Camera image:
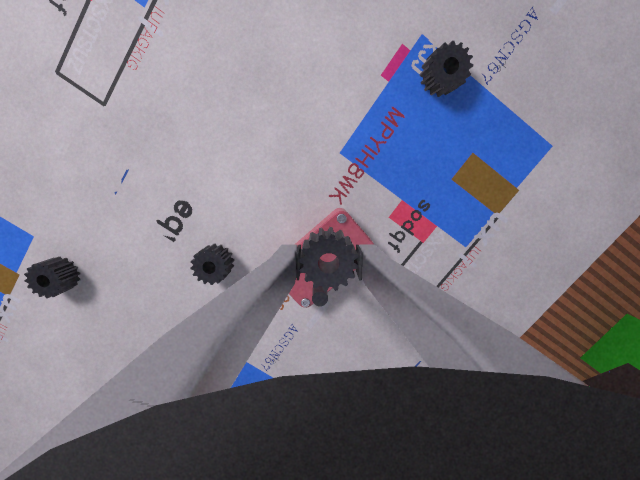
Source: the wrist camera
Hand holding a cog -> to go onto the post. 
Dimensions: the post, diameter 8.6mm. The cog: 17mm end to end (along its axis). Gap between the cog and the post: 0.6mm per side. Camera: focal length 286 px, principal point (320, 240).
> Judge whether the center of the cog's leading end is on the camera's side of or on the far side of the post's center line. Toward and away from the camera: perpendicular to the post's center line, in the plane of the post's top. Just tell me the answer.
Camera's side

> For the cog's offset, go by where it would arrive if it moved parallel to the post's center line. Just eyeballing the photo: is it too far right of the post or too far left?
It's too far right.

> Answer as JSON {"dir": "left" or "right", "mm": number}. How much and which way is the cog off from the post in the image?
{"dir": "right", "mm": 4.9}

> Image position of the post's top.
(320, 299)

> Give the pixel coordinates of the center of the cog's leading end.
(327, 253)

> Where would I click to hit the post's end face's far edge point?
(320, 306)

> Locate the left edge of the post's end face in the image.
(312, 299)

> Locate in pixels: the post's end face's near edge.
(319, 291)

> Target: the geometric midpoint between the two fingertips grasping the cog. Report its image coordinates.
(328, 257)

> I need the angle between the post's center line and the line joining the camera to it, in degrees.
25°

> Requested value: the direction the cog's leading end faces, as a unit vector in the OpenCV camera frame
[0.00, -0.24, 0.97]

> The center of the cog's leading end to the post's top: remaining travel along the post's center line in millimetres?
1.0 mm

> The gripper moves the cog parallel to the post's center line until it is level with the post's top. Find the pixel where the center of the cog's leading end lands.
(327, 252)
